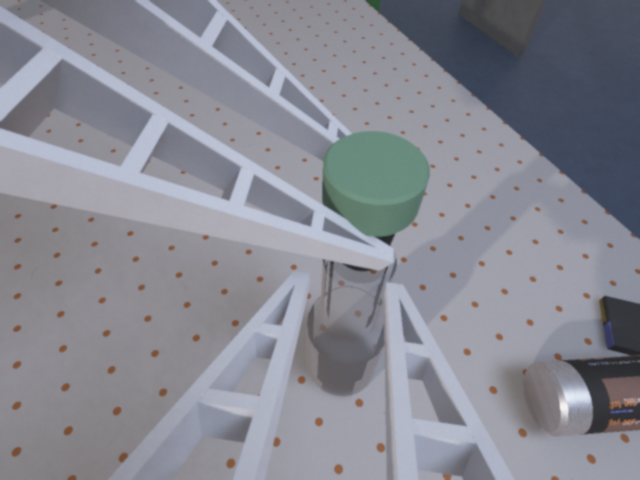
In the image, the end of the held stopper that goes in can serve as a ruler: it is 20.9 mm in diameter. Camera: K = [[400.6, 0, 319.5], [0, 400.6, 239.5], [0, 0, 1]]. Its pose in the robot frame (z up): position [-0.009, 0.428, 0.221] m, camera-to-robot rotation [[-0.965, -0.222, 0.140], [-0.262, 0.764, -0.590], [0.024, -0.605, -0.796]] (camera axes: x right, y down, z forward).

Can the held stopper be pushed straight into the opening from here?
Yes. It's lined up and straight, so guide it straight in.

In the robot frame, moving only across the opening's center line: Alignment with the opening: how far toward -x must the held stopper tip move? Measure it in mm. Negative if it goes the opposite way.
0.0

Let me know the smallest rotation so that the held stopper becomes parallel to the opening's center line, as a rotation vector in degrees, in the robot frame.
[0, 0, 0]

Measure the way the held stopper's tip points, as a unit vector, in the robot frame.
[0.00, 0.00, -1.00]

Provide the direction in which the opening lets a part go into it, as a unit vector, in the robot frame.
[0.00, 0.00, -1.00]
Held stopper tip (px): (361, 250)
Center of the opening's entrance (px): (359, 258)
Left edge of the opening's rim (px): (331, 253)
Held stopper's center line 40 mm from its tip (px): (376, 165)
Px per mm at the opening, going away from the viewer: 2.3
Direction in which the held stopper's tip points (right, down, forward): [-0.02, 0.61, 0.80]
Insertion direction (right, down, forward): [-0.02, 0.61, 0.80]
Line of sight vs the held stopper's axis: 36 degrees
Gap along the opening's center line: 4.7 mm
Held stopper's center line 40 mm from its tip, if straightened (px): (376, 165)
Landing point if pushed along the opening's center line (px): (359, 258)
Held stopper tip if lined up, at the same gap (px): (361, 250)
